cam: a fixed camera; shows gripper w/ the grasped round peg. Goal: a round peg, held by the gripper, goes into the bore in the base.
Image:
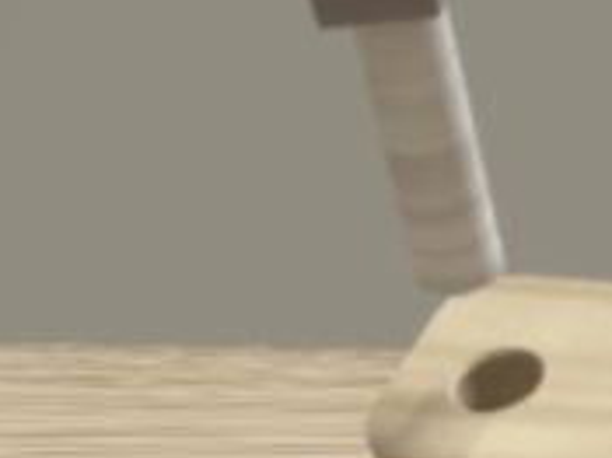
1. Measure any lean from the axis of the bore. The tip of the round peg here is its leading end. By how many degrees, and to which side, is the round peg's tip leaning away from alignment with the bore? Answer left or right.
4 degrees, left
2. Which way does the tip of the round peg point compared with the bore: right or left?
Left
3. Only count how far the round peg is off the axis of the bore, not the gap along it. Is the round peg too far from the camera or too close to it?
Too far from the camera, by 3 mm.
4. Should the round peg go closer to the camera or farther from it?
Closer
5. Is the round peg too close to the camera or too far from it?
Too far
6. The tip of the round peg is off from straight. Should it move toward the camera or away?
away
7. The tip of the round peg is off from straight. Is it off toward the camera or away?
toward
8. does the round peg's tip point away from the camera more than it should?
no
